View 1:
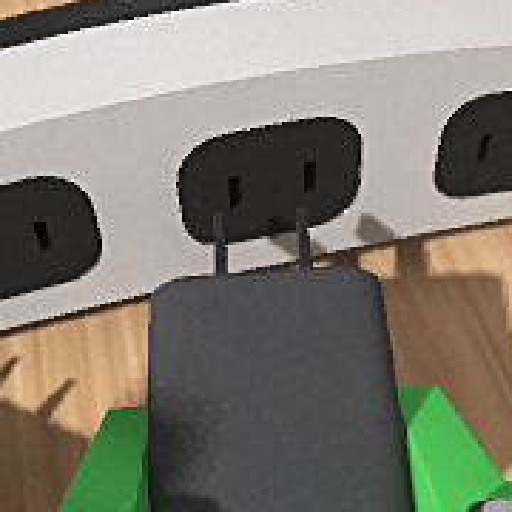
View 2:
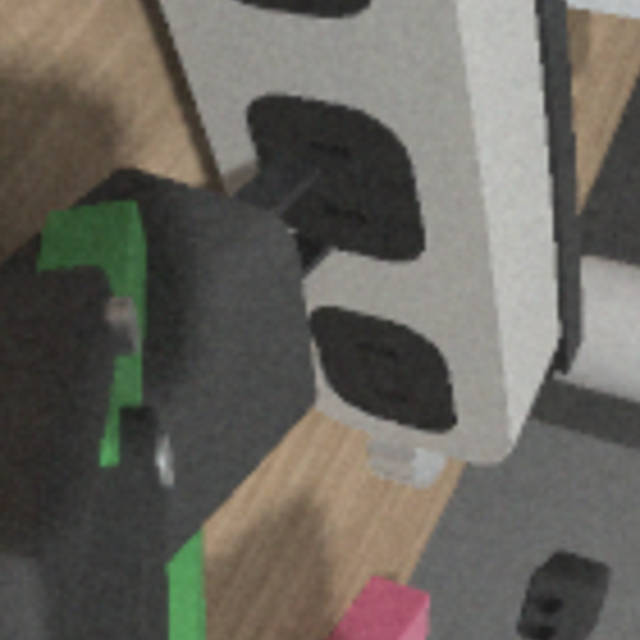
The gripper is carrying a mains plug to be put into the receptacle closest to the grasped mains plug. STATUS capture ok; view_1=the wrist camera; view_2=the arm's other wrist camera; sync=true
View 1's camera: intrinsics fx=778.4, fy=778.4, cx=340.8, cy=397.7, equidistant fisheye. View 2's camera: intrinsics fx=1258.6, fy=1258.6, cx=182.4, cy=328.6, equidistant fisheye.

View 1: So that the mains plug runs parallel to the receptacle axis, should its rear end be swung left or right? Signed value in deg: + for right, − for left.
13
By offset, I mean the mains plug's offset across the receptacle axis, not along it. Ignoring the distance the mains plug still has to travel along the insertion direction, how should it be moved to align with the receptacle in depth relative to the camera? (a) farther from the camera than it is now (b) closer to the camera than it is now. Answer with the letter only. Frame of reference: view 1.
a
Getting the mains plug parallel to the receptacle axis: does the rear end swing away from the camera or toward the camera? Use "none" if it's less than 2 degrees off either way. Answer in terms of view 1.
Toward
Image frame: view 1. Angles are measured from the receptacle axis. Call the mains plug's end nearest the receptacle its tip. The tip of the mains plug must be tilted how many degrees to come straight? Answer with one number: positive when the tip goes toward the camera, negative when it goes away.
-4°
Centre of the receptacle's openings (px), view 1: (272, 184)
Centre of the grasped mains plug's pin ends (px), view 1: (260, 219)
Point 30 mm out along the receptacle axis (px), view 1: (327, 322)
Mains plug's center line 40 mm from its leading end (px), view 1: (277, 458)
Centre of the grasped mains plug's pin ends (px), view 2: (308, 202)
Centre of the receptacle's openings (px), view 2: (335, 183)
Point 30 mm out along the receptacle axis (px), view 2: (234, 350)
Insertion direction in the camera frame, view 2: [0.48, -0.76, 0.45]
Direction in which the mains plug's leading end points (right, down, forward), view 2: [0.62, -0.59, 0.52]
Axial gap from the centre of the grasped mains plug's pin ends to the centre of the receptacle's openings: 7.6 mm
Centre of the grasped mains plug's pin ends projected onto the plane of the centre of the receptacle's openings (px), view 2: (332, 163)
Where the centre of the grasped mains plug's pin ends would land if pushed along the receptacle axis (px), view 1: (249, 188)
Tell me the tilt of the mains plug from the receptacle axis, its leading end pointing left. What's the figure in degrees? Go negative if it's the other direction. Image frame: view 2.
-12
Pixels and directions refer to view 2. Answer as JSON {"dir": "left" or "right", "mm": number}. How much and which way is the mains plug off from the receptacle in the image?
{"dir": "left", "mm": 1.8}
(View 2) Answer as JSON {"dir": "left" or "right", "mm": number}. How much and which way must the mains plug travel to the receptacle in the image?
{"dir": "right", "mm": 1.8}
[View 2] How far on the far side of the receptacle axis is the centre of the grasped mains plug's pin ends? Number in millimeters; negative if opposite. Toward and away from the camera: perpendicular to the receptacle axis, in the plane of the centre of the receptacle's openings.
-3.5
